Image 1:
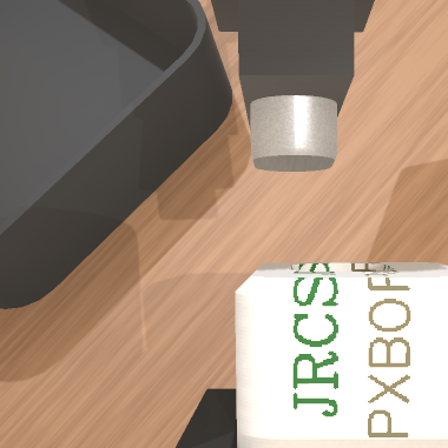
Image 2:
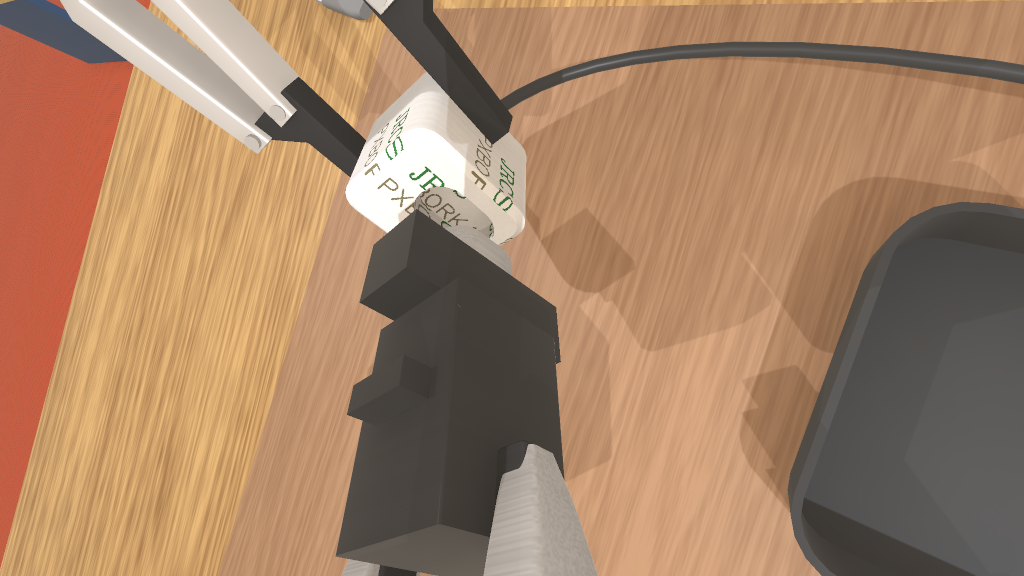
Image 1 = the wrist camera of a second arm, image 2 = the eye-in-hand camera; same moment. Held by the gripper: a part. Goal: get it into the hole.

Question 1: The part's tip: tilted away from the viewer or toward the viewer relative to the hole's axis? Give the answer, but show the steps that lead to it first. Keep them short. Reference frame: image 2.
Tip at (473, 252)
50 mm back along its center line: (462, 440)
If it were straight, that would be at (451, 435)
The difference has a component of 3.9 px away from the viewer
At about 2.39 px/mm, that's 3.9 / 2.39 = 1.6 mm
Its rear end leans asin(1.6 / 50) = 2° that way, so its tip points toward the viewer
=> toward

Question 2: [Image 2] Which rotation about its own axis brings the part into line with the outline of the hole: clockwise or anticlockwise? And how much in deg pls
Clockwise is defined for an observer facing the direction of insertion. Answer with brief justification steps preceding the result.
Across its tip, its midline runs from (442, 231) to (501, 272)
Matched to the hole, that would run from (443, 230) to (500, 272)
So it's rolled about 2° anticlockwise
=> clockwise, 2 deg

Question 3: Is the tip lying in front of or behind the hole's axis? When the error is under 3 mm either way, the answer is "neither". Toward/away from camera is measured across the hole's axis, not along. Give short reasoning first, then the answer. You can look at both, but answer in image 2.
Image 2: tip at (473, 252), hole at (454, 220)
Image 1: tip at (293, 164), hole at (339, 267)
Let g be the gap along the axis, d the offset away from image 2's camera, and s the offset to the right in image 2
s ≈ 6.1 mm
In image 2 it looks 7.1 mm out along the axis: 0.65 g + 0.76 d - 0.03 s = 7.1
In image 1 it looks 16.9 mm out along the axis: 1.0 g + 0.04 d + 0.04 s = 16.9
Solving: g = 16.8 mm, d = -4.8 mm
=> in front

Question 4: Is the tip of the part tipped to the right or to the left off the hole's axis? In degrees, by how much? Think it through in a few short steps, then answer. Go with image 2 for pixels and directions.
Tip at (473, 252)
50 mm back along its center line: (462, 440)
If it were straight, that would be at (451, 435)
The difference has a component of 11.7 px to the right
At about 5.29 px/mm, that's 11.7 / 5.29 = 2.2 mm
Its rear end leans asin(2.2 / 50) = 3° that way, so its tip points to the left
=> left, 3 deg
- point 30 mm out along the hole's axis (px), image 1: (340, 79)
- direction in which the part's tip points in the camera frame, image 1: [0.00, 1.00, 0.07]
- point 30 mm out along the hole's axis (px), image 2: (441, 299)
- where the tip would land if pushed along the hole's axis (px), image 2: (478, 211)
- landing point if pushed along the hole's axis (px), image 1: (294, 266)

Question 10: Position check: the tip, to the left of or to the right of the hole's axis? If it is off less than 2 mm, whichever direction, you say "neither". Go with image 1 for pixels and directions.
left

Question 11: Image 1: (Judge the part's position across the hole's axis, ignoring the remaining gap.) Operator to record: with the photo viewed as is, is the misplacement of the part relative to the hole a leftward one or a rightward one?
Leftward
